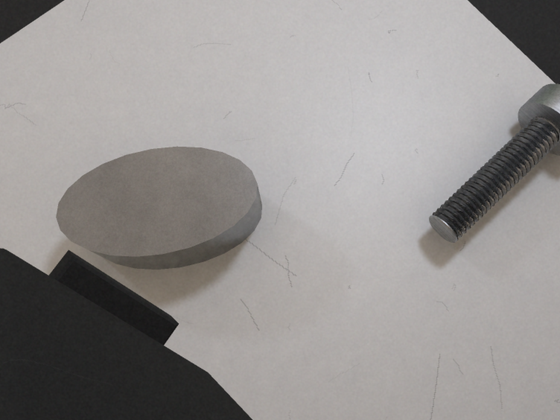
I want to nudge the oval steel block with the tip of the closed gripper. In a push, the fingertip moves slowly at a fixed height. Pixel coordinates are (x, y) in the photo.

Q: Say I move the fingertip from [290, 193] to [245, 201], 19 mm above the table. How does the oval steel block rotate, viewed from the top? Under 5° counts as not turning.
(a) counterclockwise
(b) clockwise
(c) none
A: c
